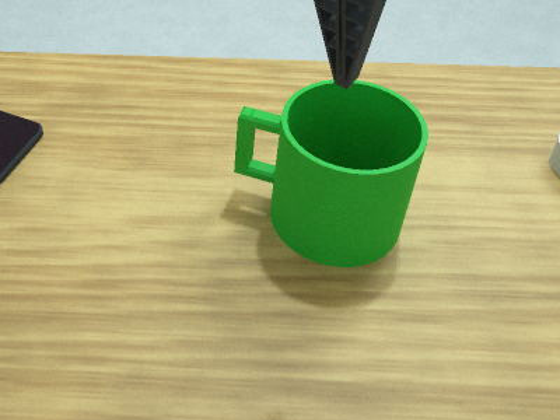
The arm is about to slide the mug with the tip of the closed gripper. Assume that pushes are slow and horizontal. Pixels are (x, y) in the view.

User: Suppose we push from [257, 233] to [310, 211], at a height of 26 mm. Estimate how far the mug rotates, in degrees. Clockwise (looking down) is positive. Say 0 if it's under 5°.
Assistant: -8
